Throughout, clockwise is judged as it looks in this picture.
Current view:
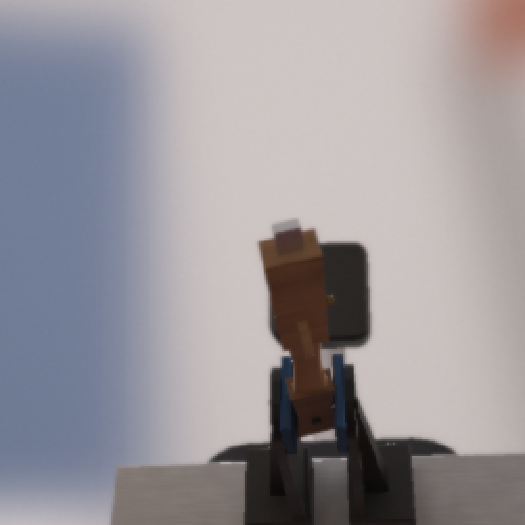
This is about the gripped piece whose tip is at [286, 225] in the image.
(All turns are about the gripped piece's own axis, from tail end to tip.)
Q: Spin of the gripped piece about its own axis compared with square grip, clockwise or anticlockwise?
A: Anticlockwise
